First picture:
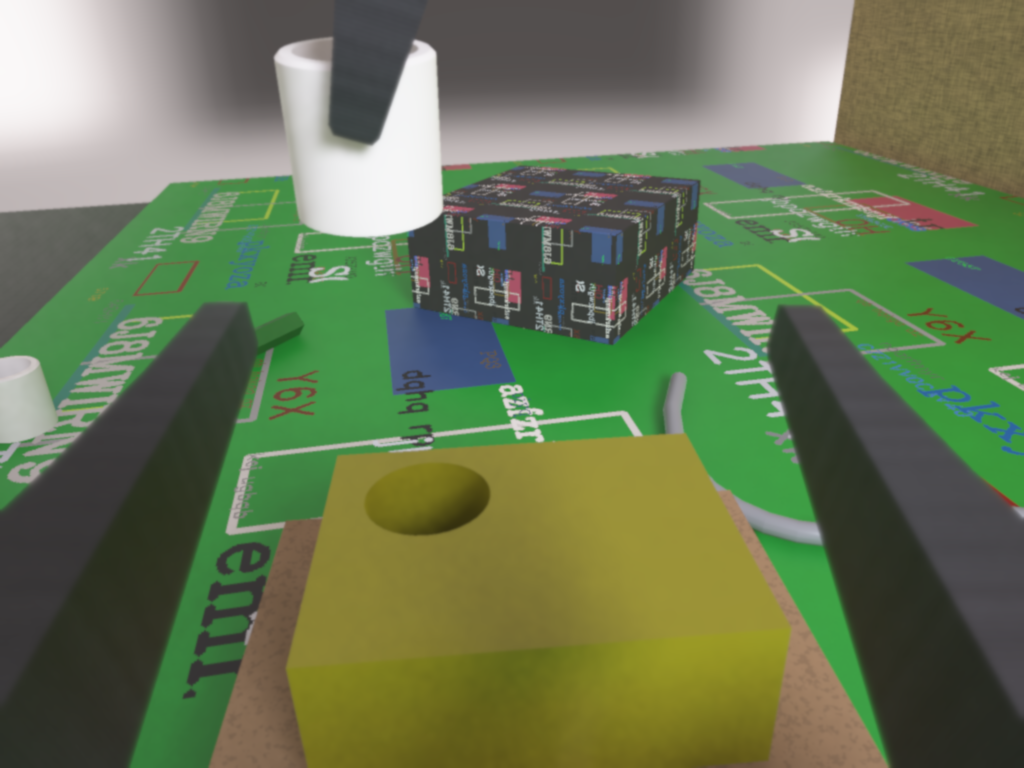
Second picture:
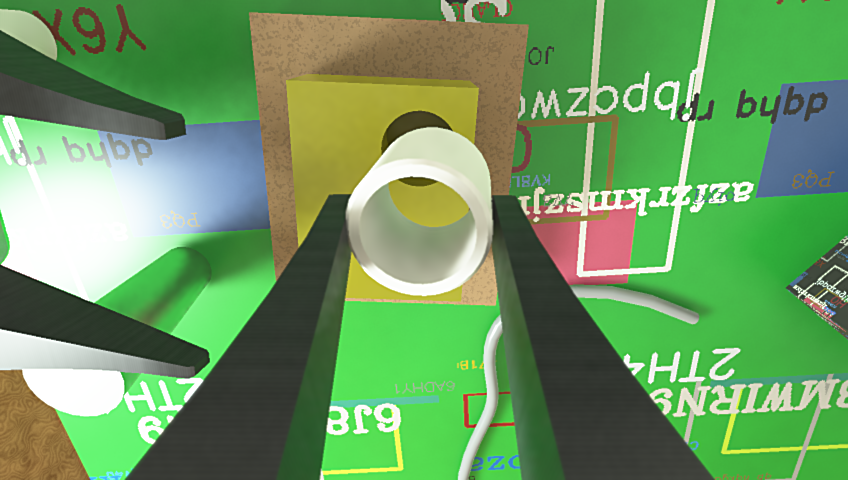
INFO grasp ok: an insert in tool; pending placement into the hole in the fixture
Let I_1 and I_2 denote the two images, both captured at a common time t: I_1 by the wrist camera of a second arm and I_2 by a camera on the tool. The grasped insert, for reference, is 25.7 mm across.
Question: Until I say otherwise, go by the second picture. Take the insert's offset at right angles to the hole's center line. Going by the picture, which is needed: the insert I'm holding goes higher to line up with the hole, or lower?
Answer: lower
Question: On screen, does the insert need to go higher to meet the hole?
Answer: No
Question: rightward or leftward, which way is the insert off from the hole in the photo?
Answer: rightward
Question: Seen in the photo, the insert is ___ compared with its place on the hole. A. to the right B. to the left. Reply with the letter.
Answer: A
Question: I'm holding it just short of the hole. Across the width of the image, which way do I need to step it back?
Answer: To the left.
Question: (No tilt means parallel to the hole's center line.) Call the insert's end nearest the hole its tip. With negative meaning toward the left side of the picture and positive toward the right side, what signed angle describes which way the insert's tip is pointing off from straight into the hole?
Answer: +7°
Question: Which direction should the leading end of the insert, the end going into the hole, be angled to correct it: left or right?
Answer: left
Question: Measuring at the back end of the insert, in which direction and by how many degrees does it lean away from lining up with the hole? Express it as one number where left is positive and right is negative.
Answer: +7°
